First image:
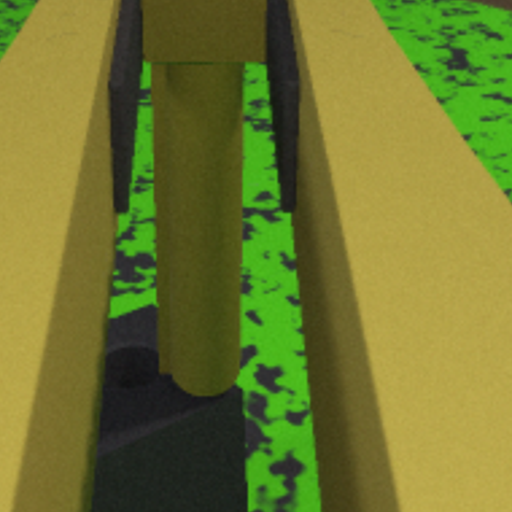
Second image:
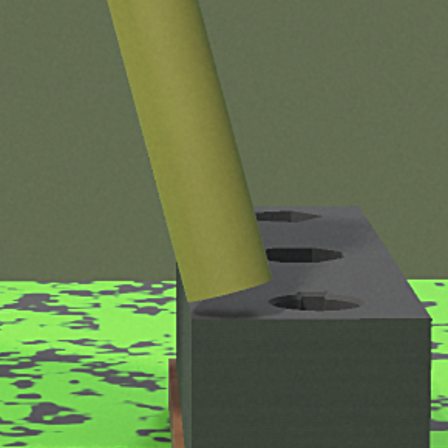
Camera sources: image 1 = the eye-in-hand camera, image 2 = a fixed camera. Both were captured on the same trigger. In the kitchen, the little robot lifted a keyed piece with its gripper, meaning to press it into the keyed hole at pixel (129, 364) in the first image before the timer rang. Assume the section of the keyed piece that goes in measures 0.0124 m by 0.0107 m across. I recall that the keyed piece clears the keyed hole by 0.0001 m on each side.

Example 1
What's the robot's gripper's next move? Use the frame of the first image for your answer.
Tilt the keyed piece's upper end 16.2° further from the camera, pivoting on its bottom. Roll it 31.9° anticlockwise, as seen from its upper end. Move the keyed piece 11.7 mm to the left and 6.3 mm further from the camera. Then slide it straight in.
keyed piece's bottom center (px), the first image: [205, 365]
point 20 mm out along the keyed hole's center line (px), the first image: [123, 242]
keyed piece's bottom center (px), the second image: [230, 290]
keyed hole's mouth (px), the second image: [316, 302]
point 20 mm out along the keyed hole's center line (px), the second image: [317, 142]
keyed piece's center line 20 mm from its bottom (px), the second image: [187, 131]
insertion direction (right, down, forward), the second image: [0.01, 0.99, 0.15]
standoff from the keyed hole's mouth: 2.8 mm
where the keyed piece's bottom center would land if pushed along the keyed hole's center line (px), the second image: [230, 313]
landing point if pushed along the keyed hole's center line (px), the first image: [206, 382]
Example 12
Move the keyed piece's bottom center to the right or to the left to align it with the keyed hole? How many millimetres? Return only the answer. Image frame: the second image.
right, 10.6 mm
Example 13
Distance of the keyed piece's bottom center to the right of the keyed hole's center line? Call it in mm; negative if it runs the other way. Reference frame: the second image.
-10.6
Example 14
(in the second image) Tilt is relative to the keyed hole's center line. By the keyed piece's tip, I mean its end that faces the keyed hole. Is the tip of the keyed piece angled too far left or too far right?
Too far right
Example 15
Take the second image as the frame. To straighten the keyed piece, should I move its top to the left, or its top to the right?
Top to the right
